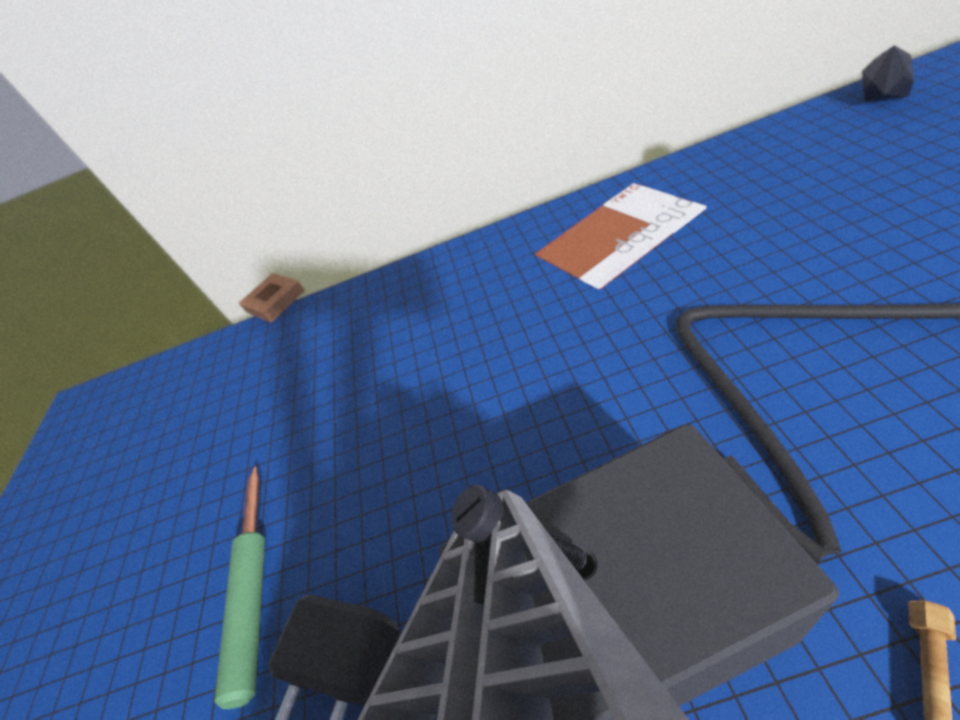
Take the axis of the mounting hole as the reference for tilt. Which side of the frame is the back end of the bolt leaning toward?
Left
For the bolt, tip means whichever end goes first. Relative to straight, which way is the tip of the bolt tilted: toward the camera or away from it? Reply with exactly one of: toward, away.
toward
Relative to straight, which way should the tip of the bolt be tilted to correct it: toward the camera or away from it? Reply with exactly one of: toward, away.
away
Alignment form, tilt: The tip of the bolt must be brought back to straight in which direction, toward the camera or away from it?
The tip must be brought back 7° away from the camera.
